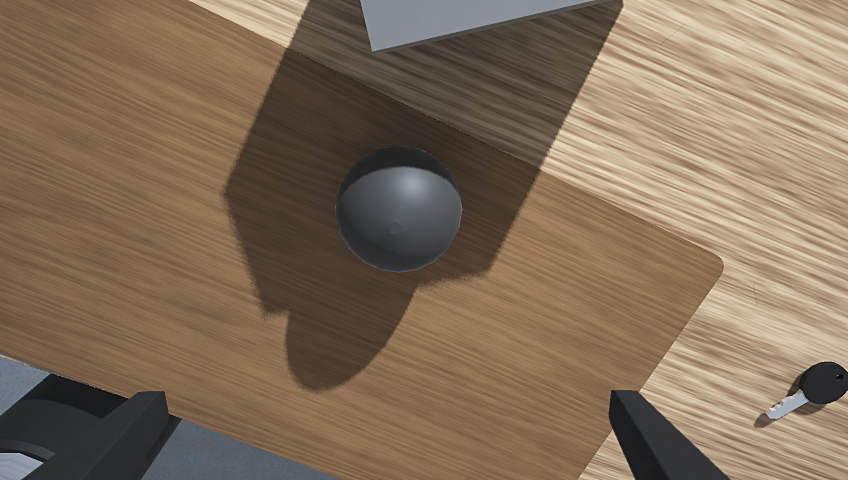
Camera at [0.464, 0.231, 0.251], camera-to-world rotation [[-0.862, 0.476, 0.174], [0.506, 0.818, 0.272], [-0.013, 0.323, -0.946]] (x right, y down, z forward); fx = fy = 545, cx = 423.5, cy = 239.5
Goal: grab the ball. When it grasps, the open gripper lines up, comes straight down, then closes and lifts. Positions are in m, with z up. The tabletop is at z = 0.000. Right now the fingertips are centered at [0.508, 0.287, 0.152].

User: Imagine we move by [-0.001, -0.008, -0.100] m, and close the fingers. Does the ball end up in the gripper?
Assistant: No.

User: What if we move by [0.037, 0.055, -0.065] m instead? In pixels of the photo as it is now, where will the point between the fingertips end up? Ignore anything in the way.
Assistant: [394, 449]

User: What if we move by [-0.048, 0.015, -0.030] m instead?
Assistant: [583, 296]

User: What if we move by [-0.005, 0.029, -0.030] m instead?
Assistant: [464, 407]

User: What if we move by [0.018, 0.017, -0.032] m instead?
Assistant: [371, 404]
